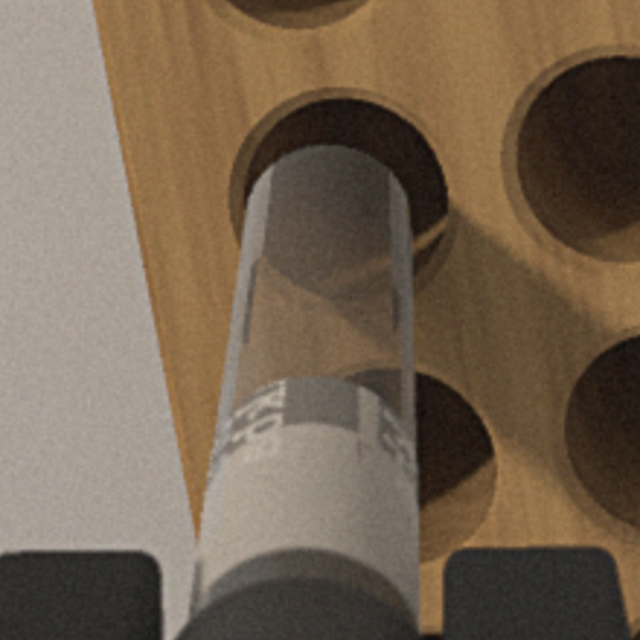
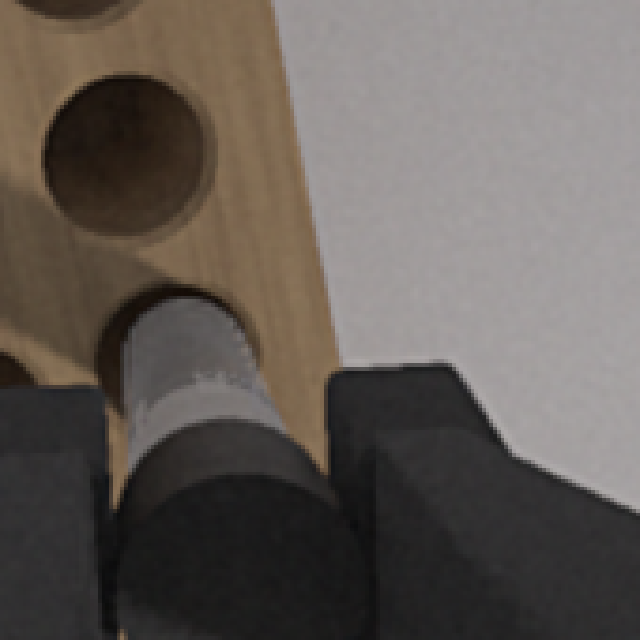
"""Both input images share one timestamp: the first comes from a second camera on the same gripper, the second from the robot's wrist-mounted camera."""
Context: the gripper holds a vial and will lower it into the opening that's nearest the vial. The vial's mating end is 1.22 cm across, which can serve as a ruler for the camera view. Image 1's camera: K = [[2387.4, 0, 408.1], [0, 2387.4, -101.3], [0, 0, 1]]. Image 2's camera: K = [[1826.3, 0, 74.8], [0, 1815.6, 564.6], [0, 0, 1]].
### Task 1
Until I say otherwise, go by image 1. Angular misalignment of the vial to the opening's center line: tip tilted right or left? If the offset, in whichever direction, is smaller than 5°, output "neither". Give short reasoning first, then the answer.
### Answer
Tip at [328, 216]
50 mm back along its center line: [306, 591]
If it were straight, that would be at [155, 443]
The difference has a component of 144.3 px right
At about 18.21 px/mm, that's 144.3 / 18.21 = 7.9 mm
Its rear end leans asin(7.9 / 50) = 9° that way, so its tip points left
Answer: Left
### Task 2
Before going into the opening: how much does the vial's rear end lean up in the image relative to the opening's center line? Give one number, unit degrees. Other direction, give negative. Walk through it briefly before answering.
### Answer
Tip at [328, 216]
50 mm back along its center line: [306, 591]
If it were straight, that would be at [155, 443]
The difference has a component of 148.5 px down in the image
At about 17.93 px/mm, that's 148.5 / 17.93 = 8.3 mm
Its rear end leans asin(8.3 / 50) = 10° that way, so its tip points up in the image
Answer: -10
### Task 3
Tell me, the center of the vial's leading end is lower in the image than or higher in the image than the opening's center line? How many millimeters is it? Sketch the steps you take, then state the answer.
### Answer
Tip at [328, 216], opening at [343, 202]
Gap along the axis ≈ 1.4 mm
Pushed straight in, it lands at [331, 211]
Its miss has a component of 9.5 px down in the image
Scale that way ≈ 13.12 px/mm
Offset = 9.5 / 13.12 = 0.7 mm
Answer: 0.7 mm lower
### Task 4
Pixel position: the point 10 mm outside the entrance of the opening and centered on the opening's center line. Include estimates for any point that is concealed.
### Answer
[317, 236]
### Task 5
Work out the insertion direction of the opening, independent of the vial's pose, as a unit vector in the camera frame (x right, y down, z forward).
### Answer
[0.15, -0.11, 0.98]
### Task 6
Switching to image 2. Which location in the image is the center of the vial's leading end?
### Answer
[185, 359]
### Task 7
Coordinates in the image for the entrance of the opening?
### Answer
[173, 363]
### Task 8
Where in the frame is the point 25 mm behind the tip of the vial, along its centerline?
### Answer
[198, 413]
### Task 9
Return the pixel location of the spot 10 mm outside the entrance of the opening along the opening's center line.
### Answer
[195, 398]
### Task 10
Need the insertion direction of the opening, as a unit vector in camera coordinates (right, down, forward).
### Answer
[-0.16, -0.43, 0.89]
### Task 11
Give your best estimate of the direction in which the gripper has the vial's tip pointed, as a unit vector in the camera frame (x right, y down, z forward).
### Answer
[0.01, -0.29, 0.96]
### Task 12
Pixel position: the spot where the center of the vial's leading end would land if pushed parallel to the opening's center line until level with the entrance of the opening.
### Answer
[182, 355]
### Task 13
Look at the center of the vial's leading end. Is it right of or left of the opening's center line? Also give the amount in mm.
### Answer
0.8 mm right
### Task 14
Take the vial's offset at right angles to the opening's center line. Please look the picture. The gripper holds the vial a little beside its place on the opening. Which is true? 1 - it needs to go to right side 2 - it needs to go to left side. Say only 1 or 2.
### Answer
2
